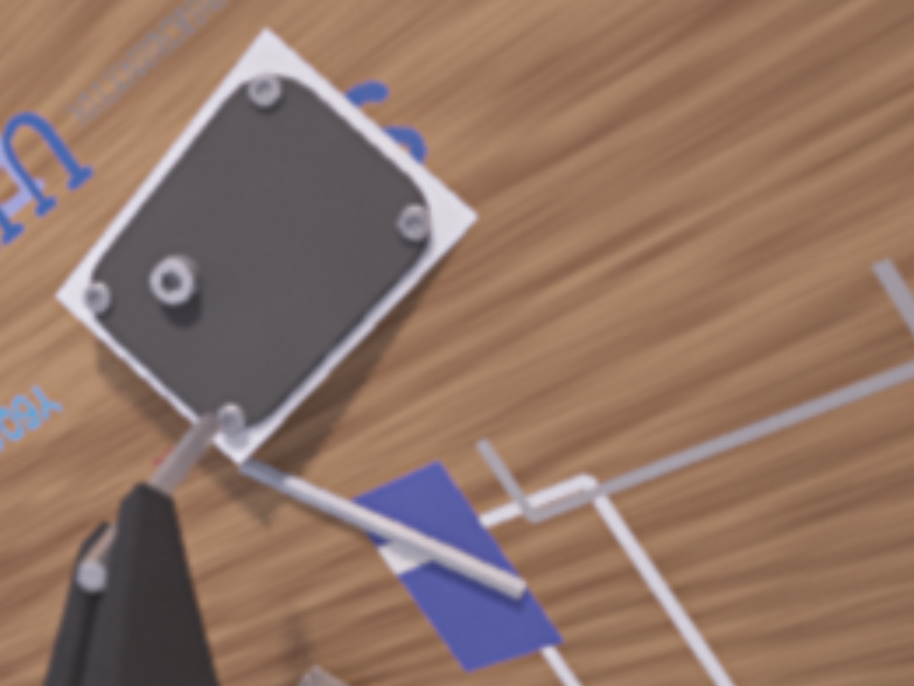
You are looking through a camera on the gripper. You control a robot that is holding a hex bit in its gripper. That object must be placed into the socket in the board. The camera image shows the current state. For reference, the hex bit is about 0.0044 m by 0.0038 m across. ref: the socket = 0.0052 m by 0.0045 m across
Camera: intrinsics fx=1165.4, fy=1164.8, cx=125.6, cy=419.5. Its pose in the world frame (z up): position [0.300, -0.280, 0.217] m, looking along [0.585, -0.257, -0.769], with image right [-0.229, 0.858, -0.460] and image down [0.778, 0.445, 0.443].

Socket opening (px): [171, 282]
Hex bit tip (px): [210, 423]
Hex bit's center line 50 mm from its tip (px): [129, 528]
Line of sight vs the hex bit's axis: 22°
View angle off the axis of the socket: 20°
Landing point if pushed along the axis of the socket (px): [246, 384]
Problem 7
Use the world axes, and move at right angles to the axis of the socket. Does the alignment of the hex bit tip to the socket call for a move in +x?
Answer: No
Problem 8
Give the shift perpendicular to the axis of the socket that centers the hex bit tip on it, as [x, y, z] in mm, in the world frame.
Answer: [-13.0, -21.8, -1.2]
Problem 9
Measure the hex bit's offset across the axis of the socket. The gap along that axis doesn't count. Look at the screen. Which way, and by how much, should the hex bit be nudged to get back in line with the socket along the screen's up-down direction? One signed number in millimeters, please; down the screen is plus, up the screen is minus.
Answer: -20 mm
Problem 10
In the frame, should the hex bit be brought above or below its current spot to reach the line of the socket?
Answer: Above
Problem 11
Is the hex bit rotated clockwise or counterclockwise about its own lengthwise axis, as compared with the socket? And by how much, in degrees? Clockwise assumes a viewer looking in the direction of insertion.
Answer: Unclear from this view: somewhere between 5° clockwise and 34° counterclockwise. A closer look or another angle would help.
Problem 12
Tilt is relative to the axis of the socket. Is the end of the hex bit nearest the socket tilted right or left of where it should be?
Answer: left
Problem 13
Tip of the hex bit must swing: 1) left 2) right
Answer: 2
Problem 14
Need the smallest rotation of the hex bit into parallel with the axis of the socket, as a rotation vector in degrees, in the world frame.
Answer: [2, 1, 0]
